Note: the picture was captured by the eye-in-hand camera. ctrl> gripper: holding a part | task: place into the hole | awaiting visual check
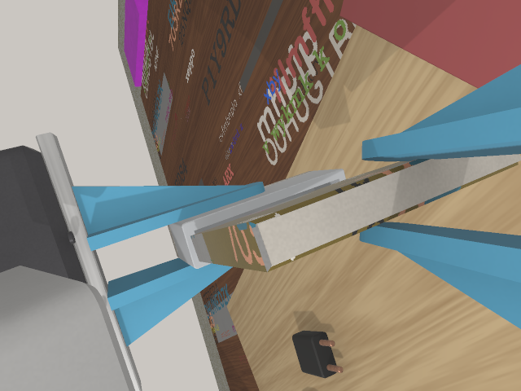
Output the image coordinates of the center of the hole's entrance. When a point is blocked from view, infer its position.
[276, 214]
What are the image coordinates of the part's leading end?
[276, 217]
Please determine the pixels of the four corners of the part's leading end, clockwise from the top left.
[191, 238], [343, 182], [350, 199], [199, 258]
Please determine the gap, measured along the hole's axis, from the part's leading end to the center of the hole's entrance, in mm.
6.9 mm
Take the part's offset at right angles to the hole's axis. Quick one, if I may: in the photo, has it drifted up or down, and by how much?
Down, 1.3 mm
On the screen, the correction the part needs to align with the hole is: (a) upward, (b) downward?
(a) upward
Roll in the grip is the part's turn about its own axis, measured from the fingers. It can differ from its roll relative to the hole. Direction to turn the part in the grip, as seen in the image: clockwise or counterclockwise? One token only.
clockwise
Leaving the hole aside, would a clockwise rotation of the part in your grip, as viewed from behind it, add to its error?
No
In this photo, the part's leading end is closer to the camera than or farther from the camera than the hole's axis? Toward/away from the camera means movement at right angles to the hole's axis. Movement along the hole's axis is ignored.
Closer
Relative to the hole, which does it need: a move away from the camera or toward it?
away
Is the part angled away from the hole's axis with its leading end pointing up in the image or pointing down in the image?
Down
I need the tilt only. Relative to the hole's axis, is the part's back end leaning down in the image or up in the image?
Up
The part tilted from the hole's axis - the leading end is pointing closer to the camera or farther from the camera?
Farther
